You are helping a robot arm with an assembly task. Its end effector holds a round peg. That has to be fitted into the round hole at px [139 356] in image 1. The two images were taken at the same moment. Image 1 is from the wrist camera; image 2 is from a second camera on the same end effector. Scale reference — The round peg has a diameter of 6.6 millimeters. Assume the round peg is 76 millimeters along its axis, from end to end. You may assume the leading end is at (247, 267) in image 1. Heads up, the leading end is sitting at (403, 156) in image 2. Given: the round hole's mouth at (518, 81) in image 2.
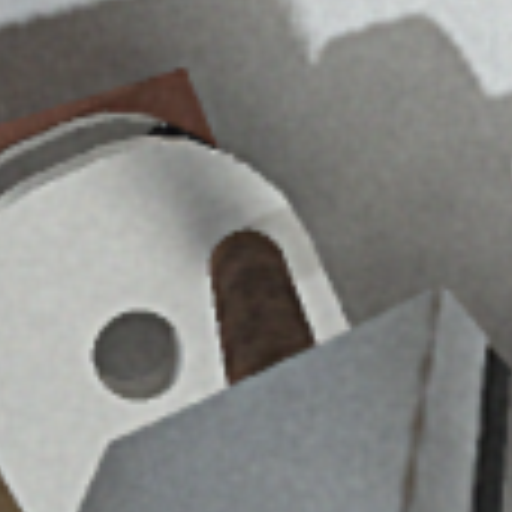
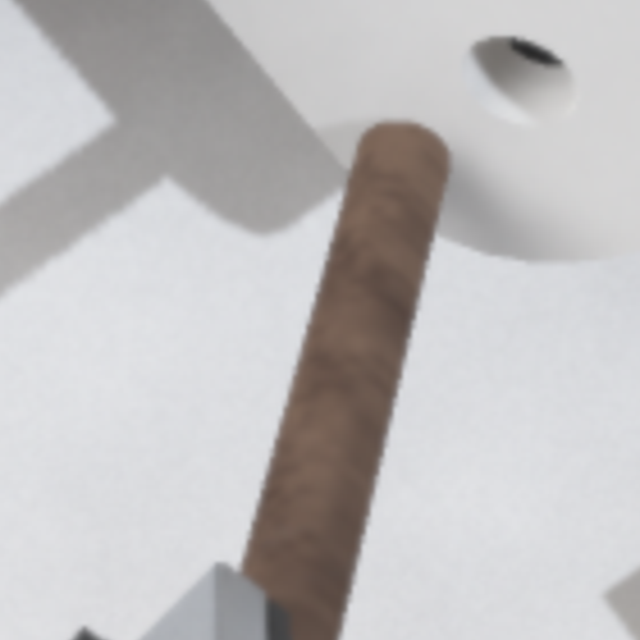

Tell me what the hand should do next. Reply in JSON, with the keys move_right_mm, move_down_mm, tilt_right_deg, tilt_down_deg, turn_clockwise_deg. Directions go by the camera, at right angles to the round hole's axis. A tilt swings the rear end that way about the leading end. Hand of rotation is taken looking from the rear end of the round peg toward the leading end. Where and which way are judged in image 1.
{"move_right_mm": -9.5, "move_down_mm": 7.2, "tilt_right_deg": 12, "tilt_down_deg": -4, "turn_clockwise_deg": 0}
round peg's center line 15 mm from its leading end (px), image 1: (262, 326)
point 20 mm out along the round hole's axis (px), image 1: (194, 439)
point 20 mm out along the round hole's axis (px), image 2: (412, 308)
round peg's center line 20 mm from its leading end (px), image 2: (350, 366)
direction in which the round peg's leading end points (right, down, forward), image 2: [0.24, -0.68, 0.69]
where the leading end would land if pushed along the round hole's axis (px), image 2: (408, 148)
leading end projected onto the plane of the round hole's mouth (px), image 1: (244, 265)

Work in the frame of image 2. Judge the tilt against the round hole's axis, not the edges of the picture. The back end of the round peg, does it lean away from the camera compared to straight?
No

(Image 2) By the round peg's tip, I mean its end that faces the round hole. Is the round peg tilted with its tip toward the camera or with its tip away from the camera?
It's tilted 8.8° with its tip away from the camera.
